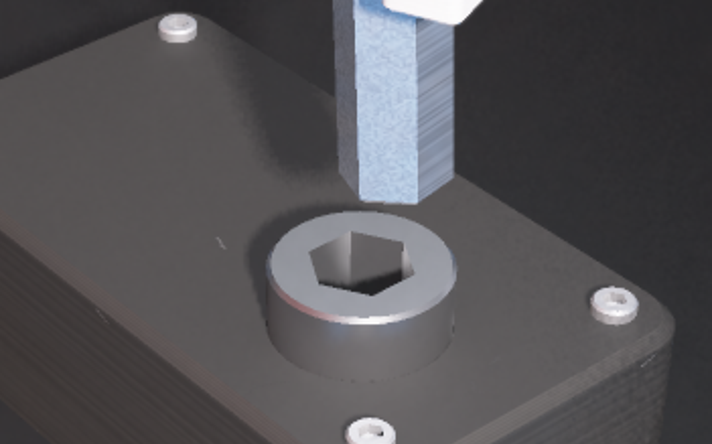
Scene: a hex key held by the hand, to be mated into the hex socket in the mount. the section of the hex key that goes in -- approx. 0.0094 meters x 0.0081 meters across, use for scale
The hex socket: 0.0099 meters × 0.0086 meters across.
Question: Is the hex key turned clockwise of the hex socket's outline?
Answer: No.

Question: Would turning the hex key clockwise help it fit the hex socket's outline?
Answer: Yes.

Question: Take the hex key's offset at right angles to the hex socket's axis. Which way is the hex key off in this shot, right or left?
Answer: It's off to the right.

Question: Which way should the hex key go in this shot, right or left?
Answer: It should go left.

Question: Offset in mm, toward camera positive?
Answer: 7.8 mm

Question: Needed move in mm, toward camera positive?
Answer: -7.8 mm

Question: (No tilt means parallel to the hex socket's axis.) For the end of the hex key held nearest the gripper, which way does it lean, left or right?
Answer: left

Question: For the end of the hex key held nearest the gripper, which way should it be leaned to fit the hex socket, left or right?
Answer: right

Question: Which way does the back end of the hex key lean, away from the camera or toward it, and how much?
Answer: Away from the camera, 2 degrees.

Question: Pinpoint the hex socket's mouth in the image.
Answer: [361, 263]

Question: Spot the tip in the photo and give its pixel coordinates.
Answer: [395, 180]

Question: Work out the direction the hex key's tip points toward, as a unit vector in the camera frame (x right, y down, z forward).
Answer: [0.06, 0.81, 0.59]

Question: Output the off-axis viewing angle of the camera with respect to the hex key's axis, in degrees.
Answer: 58

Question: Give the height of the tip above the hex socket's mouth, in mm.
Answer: 14.0

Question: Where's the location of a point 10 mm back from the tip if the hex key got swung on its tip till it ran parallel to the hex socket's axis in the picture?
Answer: [399, 75]

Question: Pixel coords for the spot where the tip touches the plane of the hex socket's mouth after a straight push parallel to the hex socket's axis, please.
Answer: [391, 317]
